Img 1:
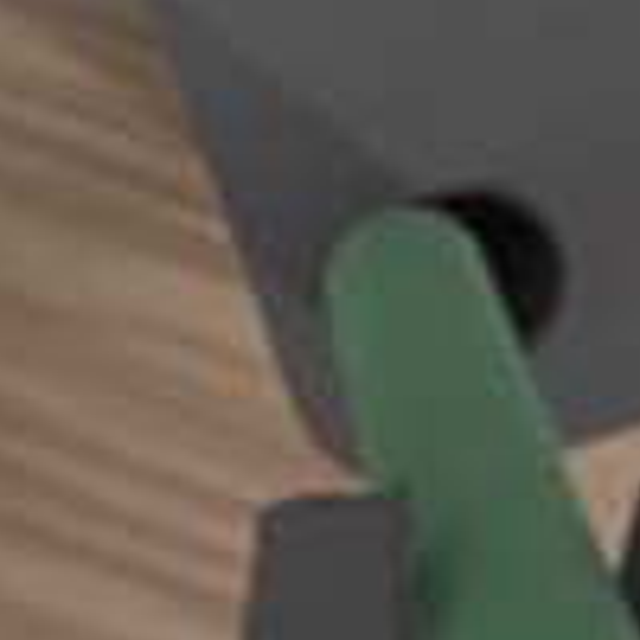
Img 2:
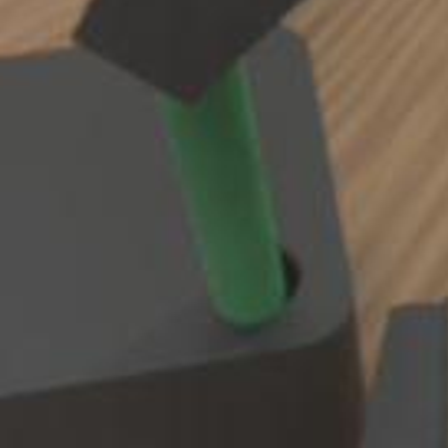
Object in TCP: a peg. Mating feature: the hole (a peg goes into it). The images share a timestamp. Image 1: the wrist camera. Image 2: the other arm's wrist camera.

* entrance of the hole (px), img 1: (466, 281)
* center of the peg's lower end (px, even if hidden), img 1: (404, 280)
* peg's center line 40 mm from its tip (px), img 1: (488, 548)
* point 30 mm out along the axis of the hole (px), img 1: (531, 461)
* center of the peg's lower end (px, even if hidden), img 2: (250, 297)
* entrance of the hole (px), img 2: (258, 276)
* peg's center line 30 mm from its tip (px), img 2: (212, 130)
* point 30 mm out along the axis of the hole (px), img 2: (218, 110)
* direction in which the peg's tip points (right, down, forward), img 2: [-0.02, 0.60, 0.80]
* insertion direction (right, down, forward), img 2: [0.00, 0.59, 0.81]
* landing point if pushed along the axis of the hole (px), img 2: (250, 298)
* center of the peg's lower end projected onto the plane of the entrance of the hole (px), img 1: (403, 279)
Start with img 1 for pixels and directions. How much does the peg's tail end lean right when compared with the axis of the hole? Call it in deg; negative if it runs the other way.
+0.5
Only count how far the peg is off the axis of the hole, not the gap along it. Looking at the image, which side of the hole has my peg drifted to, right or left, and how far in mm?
Left, 3.3 mm
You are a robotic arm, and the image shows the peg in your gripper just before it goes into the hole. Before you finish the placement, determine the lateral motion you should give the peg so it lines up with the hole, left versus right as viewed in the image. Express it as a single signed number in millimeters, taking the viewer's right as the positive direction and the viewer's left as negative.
+3.3 mm
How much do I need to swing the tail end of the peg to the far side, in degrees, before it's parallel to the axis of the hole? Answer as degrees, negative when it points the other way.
-0.7
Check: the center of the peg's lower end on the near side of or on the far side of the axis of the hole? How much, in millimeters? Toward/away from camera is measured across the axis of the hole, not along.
near side, 1.2 mm
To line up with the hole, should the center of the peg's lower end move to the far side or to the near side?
far side
